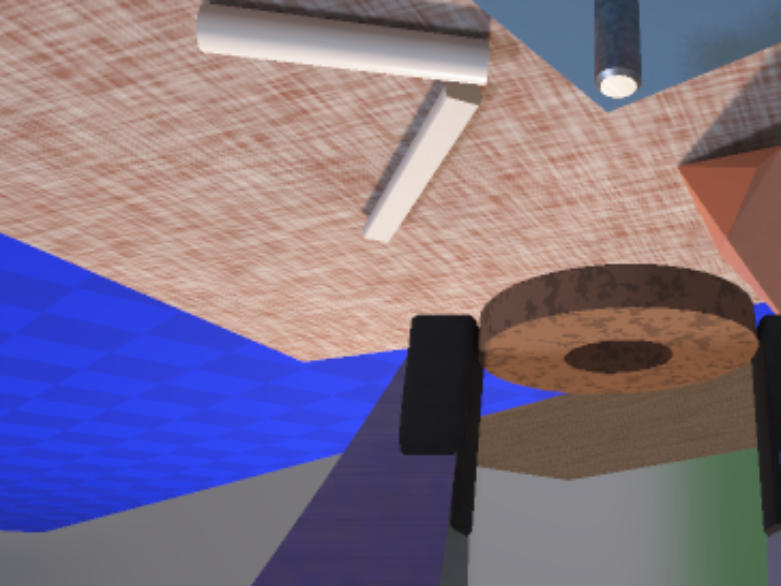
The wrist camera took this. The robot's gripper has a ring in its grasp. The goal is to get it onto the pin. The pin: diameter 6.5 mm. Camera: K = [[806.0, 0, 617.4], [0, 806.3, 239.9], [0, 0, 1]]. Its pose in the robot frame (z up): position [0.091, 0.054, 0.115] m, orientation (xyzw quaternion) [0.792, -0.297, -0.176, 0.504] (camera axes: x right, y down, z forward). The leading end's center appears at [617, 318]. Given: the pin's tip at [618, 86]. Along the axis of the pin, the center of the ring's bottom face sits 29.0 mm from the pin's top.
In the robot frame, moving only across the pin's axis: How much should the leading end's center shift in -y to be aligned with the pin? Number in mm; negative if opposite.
-8.3

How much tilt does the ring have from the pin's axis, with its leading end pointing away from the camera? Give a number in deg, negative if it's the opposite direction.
0.2

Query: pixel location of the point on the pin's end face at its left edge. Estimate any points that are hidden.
[600, 87]

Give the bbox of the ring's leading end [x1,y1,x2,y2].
[480, 262, 753, 359]

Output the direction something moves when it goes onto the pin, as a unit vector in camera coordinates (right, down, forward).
[-0.02, -0.90, 0.43]

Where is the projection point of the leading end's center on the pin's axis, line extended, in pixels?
[623, 284]

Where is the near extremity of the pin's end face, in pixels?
[618, 75]

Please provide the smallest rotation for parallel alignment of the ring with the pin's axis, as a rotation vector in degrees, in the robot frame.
[-1, -1, 0]

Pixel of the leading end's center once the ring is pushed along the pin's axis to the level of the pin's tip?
[613, 134]

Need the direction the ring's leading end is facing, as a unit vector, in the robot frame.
[-0.02, 0.01, -1.00]

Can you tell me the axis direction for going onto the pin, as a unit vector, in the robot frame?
[0.00, 0.00, -1.00]

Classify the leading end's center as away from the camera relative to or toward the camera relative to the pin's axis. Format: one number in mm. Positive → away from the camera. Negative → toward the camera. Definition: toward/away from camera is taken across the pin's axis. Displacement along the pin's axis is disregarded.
11.6

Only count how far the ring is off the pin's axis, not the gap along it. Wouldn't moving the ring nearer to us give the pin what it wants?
Yes

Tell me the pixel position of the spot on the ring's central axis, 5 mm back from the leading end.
[618, 354]

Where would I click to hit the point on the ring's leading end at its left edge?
[481, 324]
